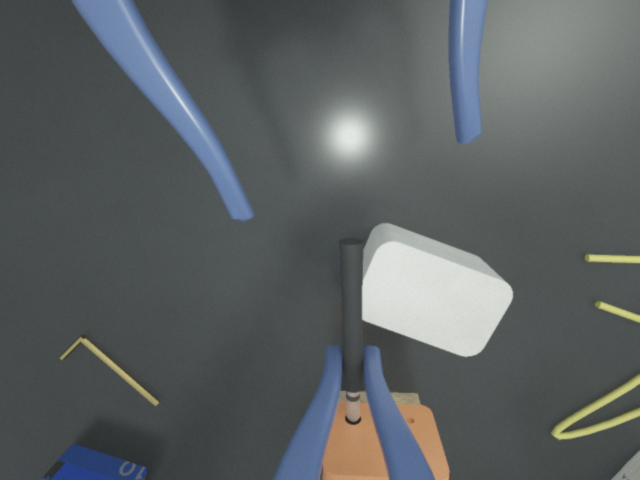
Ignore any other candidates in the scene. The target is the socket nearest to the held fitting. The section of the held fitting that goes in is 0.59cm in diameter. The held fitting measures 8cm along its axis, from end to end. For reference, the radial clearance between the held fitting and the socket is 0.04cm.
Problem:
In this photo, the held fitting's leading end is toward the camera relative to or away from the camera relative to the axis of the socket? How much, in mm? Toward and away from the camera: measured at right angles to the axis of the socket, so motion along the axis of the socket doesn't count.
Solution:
0.1 mm away
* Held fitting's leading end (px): (353, 418)
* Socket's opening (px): (353, 418)
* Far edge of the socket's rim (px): (352, 412)
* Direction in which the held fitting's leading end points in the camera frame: [0.04, 0.96, 0.28]
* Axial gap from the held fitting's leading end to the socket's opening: 0.2 mm
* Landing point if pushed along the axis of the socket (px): (353, 418)
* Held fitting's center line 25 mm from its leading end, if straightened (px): (353, 369)
